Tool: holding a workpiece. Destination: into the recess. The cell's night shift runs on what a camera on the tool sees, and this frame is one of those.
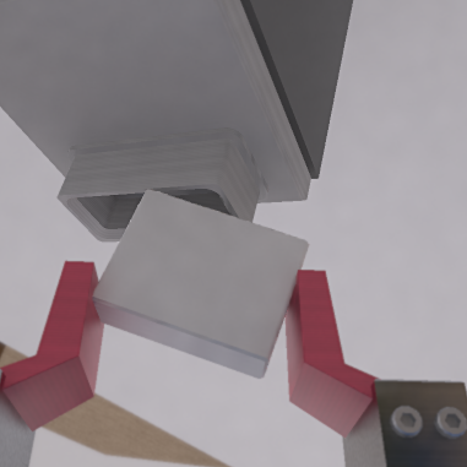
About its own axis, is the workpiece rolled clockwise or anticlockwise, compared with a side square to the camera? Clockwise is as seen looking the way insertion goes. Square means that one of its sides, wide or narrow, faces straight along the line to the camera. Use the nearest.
Anticlockwise

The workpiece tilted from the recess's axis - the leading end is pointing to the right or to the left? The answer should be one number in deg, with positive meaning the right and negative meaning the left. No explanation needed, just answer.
7

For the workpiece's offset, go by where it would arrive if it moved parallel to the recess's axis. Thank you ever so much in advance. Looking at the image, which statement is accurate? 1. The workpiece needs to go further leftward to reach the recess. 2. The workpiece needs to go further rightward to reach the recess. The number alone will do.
1

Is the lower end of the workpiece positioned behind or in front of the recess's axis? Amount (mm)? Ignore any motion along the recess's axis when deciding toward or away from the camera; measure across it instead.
In front, 11.4 mm

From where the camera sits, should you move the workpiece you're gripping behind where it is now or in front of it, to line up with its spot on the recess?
Behind

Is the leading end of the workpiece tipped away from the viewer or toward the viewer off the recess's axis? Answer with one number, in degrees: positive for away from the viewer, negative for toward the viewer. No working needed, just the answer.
-3

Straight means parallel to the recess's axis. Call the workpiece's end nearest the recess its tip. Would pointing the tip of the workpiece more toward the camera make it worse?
Yes

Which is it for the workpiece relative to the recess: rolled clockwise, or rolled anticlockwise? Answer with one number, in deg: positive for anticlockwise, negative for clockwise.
-25

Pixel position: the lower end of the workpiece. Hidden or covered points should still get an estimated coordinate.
(226, 228)

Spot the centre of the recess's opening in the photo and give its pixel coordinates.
(151, 216)

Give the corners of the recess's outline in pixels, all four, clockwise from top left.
(72, 203), (211, 193), (234, 230), (102, 235)

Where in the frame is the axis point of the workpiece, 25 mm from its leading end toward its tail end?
(187, 320)

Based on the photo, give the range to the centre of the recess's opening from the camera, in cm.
14.9 cm

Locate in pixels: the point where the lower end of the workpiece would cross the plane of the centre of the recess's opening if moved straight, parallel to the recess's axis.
(230, 215)

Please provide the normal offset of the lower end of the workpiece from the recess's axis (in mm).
21.4 mm
